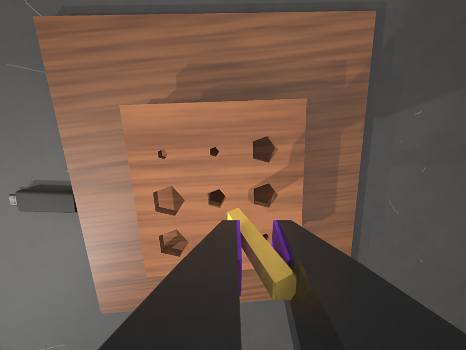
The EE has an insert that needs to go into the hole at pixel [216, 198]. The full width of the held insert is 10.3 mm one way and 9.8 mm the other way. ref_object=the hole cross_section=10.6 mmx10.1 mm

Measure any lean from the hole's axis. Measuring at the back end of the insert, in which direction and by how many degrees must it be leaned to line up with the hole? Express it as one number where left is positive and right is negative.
+13°
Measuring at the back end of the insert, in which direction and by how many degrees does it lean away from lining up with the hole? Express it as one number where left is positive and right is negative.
-13°
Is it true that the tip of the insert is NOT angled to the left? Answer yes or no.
no
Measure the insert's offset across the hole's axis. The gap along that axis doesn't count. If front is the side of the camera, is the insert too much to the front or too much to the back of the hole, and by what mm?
Too much to the back, 7.7 mm.
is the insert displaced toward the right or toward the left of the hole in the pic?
toward the right
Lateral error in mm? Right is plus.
9.5 mm
